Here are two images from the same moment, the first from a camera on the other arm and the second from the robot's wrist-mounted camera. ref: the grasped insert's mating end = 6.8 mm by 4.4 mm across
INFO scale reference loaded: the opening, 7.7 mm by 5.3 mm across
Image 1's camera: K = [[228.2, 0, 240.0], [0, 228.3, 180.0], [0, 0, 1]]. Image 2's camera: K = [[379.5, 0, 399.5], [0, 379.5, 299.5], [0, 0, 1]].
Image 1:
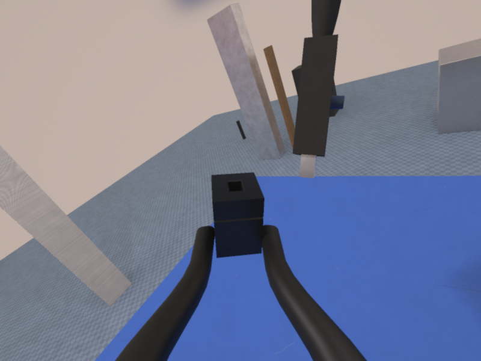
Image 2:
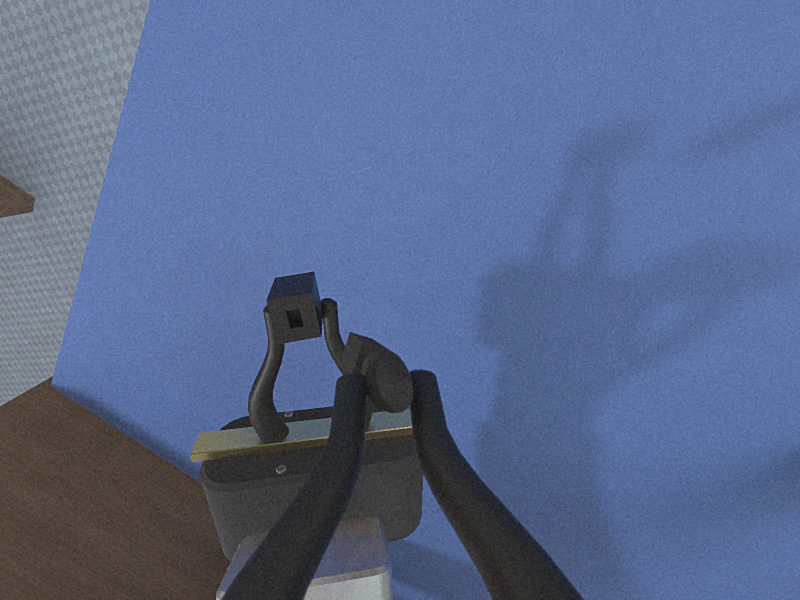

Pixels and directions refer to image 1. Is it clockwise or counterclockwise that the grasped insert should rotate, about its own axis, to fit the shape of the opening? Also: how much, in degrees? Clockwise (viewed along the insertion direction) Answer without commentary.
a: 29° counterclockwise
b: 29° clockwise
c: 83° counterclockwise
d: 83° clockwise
a

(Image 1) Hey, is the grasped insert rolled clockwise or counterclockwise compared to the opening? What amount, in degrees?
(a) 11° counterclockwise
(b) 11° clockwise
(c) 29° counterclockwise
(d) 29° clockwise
d

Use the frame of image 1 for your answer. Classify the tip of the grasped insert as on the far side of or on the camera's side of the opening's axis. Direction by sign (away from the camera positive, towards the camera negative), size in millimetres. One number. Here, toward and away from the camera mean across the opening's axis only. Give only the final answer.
-7

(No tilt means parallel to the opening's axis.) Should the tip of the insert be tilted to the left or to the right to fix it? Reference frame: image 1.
The tip should be tilted to the right.

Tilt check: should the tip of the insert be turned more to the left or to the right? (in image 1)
right

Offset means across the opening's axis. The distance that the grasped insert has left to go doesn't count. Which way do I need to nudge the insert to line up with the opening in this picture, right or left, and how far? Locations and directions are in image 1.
Left, 25 mm

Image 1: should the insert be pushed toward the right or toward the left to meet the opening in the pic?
toward the left

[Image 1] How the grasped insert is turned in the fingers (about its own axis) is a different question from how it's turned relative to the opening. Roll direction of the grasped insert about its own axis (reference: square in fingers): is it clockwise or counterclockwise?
clockwise

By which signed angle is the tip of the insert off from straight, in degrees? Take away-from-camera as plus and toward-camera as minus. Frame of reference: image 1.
-23°
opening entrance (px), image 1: [235, 185]
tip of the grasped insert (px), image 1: [307, 177]
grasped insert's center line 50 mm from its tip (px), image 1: [324, 14]
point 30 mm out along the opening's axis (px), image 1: [233, 104]
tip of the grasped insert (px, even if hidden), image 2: [354, 346]
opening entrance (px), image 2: [294, 319]
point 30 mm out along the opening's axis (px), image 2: [287, 358]
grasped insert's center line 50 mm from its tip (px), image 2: [376, 369]
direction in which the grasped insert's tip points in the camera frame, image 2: [-0.24, -0.01, 0.97]
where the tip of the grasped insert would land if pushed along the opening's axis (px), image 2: [353, 336]
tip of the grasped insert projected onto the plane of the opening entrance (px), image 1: [303, 199]
